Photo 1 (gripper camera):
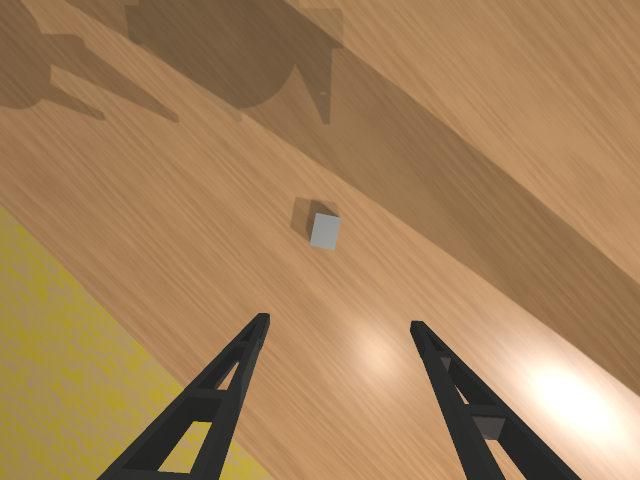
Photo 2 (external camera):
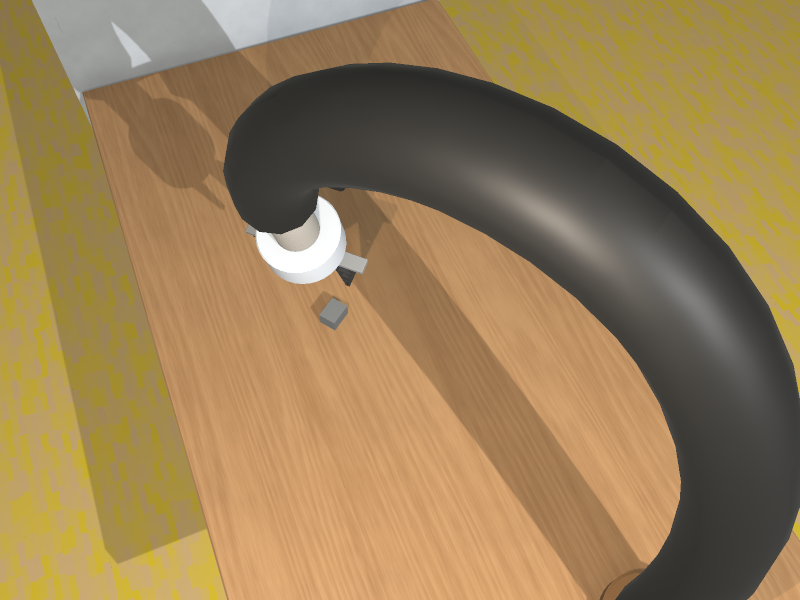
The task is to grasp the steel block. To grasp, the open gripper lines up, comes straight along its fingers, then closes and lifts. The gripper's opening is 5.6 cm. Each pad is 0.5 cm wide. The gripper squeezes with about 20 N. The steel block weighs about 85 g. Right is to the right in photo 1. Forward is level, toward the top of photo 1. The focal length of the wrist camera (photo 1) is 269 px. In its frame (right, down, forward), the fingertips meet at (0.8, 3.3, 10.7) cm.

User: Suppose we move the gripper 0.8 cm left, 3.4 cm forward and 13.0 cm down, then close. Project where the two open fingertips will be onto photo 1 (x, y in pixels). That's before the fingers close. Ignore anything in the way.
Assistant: (293, 222) and (357, 225)

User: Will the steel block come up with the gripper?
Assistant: Yes

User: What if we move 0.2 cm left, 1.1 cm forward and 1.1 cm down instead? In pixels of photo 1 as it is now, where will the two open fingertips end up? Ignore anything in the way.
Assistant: (269, 285) and (398, 291)
